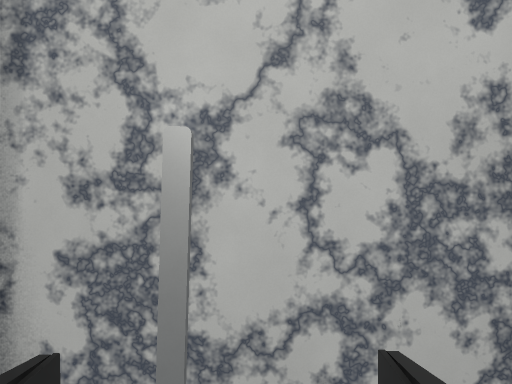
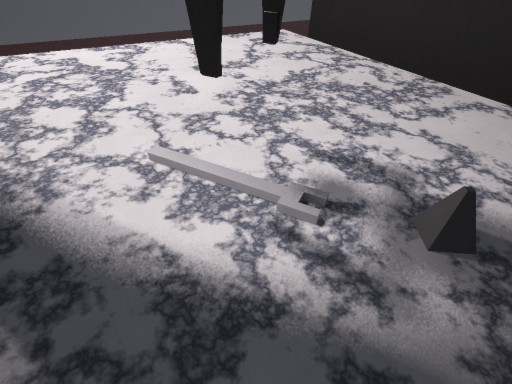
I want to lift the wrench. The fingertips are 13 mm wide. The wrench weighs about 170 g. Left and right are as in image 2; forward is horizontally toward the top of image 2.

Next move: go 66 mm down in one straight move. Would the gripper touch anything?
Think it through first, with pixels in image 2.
Path of the gripper's tip: (245, 56) to (244, 136)
Height above the table: 95 mm to 29 mm
Nothing is in the way.
Answer: No.
